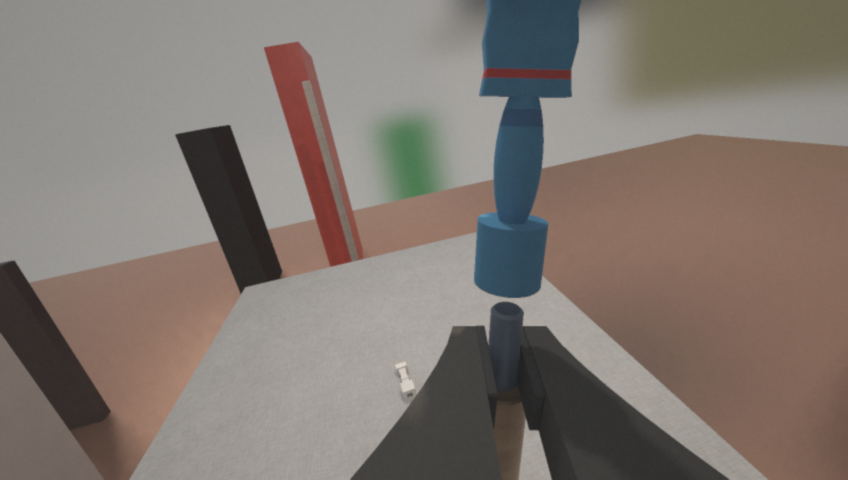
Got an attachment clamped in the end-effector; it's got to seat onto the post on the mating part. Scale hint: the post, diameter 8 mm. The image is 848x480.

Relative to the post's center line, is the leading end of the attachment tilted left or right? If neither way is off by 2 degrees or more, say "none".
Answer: none
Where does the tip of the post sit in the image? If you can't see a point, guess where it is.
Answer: (507, 308)
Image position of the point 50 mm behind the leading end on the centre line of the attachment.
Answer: (527, 60)
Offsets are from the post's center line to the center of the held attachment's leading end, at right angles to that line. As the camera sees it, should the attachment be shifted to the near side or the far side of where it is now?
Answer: the near side
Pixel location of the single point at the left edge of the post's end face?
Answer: (494, 306)
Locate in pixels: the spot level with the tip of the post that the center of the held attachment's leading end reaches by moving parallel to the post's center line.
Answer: (505, 302)
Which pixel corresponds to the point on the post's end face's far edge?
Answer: (507, 301)
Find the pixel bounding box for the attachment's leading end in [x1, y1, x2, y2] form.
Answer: [473, 270, 540, 298]
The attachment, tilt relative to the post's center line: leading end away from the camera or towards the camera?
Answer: Towards
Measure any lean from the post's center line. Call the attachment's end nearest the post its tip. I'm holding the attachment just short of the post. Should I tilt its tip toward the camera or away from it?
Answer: Away from the camera.
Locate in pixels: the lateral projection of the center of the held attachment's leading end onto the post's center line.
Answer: (509, 288)
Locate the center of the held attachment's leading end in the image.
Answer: (506, 283)
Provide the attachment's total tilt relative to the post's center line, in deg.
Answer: 3 degrees
